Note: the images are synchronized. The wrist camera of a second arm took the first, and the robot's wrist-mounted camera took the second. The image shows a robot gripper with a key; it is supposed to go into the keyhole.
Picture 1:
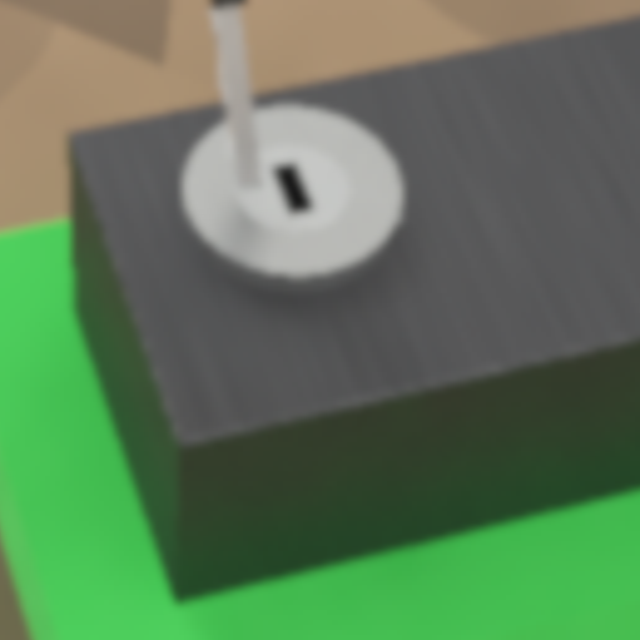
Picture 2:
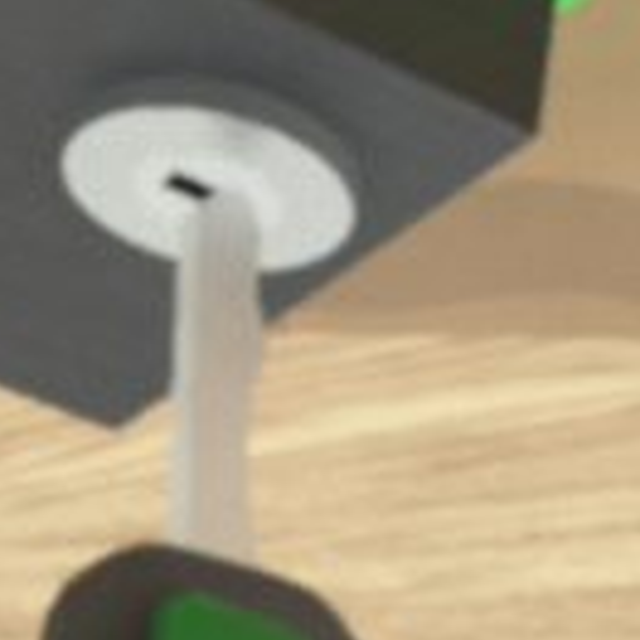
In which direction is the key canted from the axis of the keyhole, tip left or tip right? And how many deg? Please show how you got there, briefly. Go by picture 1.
Tip at [248, 183]
20 mm back along its center line: [230, 51]
If it were straight, that would be at [256, 63]
The difference has a component of 26.9 px left
At about 9.14 px/mm, that's 26.9 / 9.14 = 2.9 mm
Its tail end leans asin(2.9 / 20) = 8° that way, so its tip points right
So: Right, 8°

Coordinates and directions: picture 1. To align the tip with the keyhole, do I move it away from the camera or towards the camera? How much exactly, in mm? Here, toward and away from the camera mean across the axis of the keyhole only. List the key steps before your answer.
Picture 1: tip at [248, 183], keyhole at [292, 188]
Picture 2: tip at [226, 196], keyhole at [206, 194]
Let g be the gap along the axis, d the offset away from picture 1's camera, and s the offset to the right in picture 1
s ≈ -5.2 mm
In picture 1 it looks 0.2 mm out along the axis: 0.65 g + 0.76 d + 0.01 s = 0.2
In picture 2 it looks 1.6 mm across the axis (right is positive): 0.76 d - 0.65 s = 1.6
Solving: g = 3.1 mm, d = -2.3 mm
So: Away, 2.3 mm

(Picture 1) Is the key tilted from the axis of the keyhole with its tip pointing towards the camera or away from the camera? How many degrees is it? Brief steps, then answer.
Tip at [248, 183]
20 mm back along its center line: [230, 51]
If it were straight, that would be at [256, 63]
The difference has a component of 12.2 px away from the camera
At about 6.75 px/mm, that's 12.2 / 6.75 = 1.8 mm
Its tail end leans asin(1.8 / 20) = 5° that way, so its tip points towards the camera
So: Towards, 5°
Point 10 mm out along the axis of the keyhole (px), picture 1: [297, 131]
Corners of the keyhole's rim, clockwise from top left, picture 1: [269, 167], [295, 161], [316, 210], [290, 216]
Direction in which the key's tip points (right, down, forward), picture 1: [0.10, 0.63, 0.77]
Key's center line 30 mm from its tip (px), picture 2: [217, 533]
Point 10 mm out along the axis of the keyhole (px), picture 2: [183, 294]
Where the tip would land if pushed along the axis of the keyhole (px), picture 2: [233, 166]
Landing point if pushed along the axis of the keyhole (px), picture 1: [247, 200]

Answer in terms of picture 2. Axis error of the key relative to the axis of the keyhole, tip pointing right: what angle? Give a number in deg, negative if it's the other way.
-9
